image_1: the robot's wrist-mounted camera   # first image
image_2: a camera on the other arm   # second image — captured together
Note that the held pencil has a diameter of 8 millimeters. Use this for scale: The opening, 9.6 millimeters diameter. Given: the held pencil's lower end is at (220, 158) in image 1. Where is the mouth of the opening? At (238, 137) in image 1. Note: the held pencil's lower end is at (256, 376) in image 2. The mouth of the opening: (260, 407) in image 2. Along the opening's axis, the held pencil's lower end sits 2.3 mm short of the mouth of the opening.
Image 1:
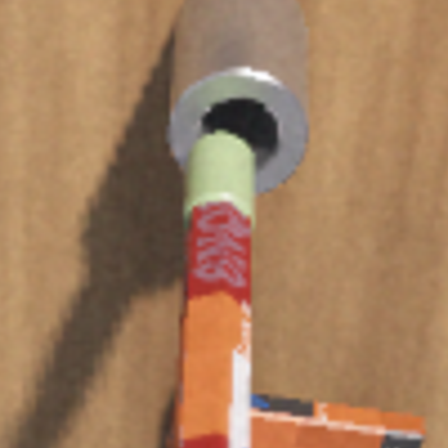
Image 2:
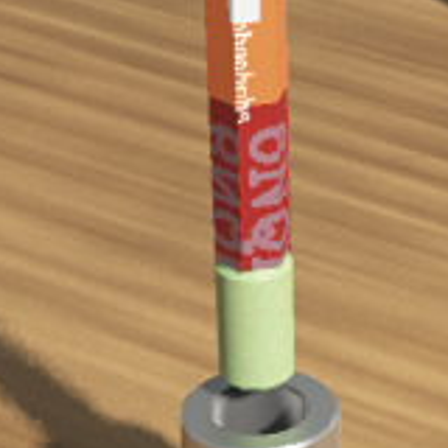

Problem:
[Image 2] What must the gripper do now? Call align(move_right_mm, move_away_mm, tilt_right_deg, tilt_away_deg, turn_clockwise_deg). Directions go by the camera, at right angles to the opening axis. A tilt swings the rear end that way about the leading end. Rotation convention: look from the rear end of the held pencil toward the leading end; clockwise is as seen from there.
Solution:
align(0.2, -2.6, 0, 0, 0)
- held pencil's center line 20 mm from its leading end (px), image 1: (217, 253)
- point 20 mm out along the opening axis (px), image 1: (236, 229)
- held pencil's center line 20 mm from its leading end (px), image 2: (251, 209)
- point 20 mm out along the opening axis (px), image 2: (254, 242)
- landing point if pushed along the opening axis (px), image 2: (257, 394)
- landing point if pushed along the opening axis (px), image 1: (220, 148)

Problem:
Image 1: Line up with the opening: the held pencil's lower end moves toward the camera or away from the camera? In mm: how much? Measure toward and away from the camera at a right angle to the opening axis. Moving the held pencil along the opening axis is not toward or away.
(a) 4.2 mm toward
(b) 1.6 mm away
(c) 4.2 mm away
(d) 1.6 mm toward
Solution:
d

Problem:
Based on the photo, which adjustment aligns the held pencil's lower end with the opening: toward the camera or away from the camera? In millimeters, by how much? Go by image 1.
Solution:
1.6 mm toward

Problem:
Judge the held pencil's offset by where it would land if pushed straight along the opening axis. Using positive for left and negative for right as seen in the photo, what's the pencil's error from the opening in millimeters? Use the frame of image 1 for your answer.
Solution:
+2.1 mm
